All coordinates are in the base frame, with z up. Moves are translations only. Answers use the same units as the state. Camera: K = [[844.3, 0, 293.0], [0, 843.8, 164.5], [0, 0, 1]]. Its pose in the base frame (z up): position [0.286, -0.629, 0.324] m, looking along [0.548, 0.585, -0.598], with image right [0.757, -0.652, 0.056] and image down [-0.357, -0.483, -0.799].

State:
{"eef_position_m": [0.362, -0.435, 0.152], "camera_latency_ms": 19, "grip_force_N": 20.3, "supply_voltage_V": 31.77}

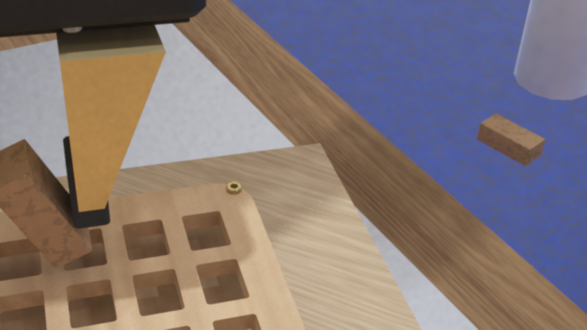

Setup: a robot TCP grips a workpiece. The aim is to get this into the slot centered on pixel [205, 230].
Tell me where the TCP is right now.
[0.362, -0.435, 0.152]

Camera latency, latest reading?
19 ms

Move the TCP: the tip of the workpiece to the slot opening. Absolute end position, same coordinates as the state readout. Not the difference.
[0.403, -0.450, 0.145]
